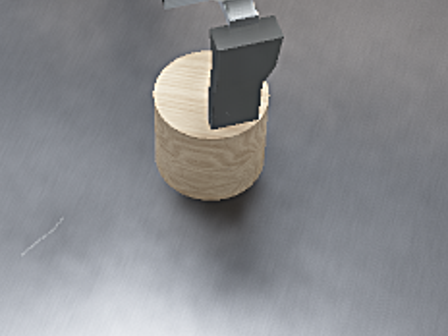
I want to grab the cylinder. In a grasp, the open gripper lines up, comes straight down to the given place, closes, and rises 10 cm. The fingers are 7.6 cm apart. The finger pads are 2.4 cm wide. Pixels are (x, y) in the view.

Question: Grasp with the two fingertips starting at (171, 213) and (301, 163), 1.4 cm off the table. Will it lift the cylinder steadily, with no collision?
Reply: No
